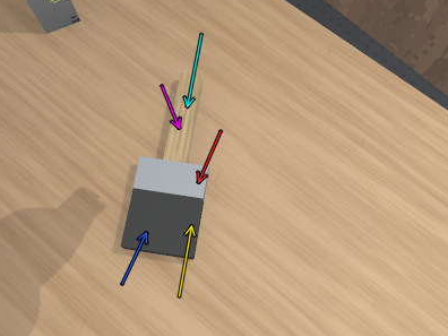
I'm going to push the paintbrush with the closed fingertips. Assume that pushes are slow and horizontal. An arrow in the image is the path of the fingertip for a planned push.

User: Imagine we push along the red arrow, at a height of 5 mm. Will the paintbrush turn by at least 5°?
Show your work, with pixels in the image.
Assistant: The push goes from (220, 131) to (198, 182).
In the image, it goes mostly down.
The center of mass is at (172, 176).
The push's line passes right of the center of mass.
Pushing down, right of the center of mass, turns it clockwise.
Answer: Yes.
